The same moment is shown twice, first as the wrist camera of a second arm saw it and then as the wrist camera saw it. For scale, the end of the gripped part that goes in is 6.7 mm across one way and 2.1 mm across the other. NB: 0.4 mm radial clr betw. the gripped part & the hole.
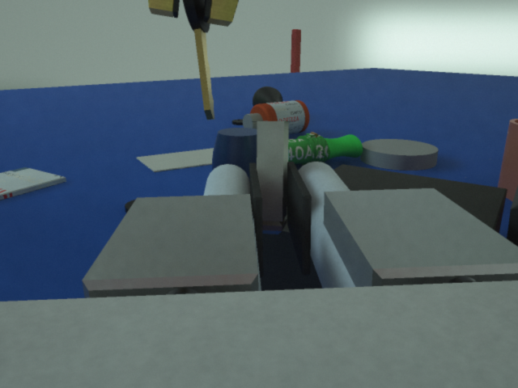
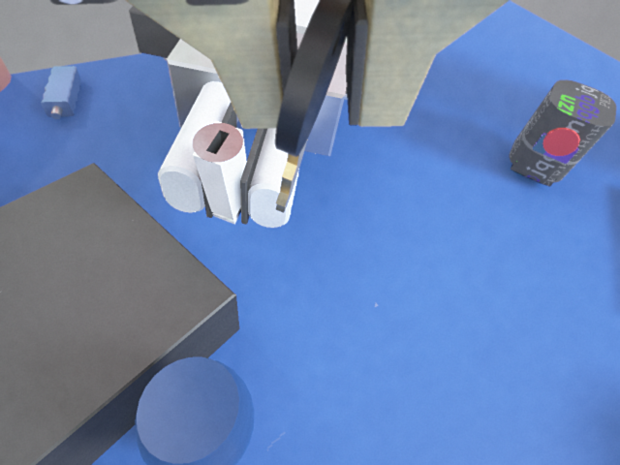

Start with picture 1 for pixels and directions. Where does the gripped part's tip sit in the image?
[211, 119]
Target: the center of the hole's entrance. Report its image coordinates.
[273, 121]
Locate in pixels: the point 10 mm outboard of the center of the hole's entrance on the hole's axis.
[274, 86]
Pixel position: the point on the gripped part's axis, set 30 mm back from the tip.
[199, 24]
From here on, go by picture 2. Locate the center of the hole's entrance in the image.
[218, 142]
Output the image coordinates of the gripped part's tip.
[281, 208]
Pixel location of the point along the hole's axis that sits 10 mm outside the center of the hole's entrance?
[211, 113]
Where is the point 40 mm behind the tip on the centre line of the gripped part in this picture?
[317, 67]
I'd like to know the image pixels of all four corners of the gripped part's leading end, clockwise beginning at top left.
[278, 202], [286, 206], [283, 213], [275, 209]
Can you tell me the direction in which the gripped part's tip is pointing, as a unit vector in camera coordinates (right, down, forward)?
[-0.20, 0.41, 0.89]
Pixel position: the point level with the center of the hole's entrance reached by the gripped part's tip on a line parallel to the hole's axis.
[281, 209]
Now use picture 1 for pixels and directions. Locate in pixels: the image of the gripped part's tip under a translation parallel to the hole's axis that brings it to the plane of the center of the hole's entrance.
[211, 122]
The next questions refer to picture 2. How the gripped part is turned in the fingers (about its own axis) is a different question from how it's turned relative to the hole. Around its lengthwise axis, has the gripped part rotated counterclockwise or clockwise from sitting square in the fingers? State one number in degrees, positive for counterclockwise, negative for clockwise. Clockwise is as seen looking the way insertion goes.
-19
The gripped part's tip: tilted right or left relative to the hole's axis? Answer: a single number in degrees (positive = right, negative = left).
-6
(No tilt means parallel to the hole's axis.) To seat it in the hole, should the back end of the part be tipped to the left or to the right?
left
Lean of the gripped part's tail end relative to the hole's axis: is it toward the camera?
yes
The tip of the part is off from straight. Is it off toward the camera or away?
away
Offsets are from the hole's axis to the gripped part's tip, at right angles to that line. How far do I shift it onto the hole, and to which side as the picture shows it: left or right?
13 mm to the left
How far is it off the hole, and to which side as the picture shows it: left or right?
13 mm to the right
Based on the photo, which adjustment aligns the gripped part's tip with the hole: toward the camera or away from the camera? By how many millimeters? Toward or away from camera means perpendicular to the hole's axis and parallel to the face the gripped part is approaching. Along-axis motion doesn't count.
away, 22 mm
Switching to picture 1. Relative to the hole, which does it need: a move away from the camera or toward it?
toward
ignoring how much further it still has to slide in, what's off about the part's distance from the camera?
it's too far
